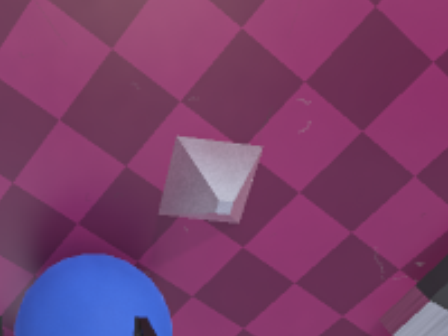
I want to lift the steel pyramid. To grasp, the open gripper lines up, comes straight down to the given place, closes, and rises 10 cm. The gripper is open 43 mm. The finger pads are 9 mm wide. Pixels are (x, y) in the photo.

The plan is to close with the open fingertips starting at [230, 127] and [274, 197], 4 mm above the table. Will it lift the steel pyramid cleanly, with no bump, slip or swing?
No
